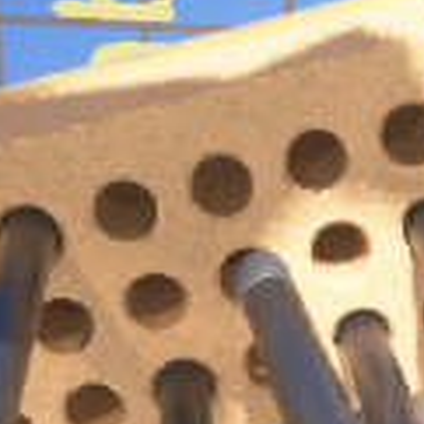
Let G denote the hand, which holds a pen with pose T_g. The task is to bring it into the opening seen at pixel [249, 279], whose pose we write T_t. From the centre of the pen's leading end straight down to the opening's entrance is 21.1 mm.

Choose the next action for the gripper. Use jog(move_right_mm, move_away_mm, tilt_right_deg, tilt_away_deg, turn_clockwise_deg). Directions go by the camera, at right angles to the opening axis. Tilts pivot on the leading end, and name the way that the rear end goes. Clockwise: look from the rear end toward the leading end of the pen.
jog(-2.4, 7.4, -4, -2, 0)
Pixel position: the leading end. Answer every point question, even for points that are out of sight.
(261, 276)
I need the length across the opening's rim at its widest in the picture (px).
61 px
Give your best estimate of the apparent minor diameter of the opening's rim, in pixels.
58 px
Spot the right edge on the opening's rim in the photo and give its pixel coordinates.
(279, 273)
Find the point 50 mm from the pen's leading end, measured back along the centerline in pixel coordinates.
(307, 389)
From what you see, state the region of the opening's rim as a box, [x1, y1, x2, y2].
[218, 249, 279, 307]
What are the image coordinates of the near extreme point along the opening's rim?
(243, 250)
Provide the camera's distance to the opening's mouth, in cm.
27.0 cm
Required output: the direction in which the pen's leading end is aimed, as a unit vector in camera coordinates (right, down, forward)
[-0.24, -0.48, 0.84]
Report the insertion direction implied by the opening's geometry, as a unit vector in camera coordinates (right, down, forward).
[-0.17, -0.47, 0.87]
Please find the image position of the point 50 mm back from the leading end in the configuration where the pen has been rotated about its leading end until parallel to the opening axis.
(283, 384)
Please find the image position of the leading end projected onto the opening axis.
(255, 316)
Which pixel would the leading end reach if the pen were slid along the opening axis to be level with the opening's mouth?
(254, 241)
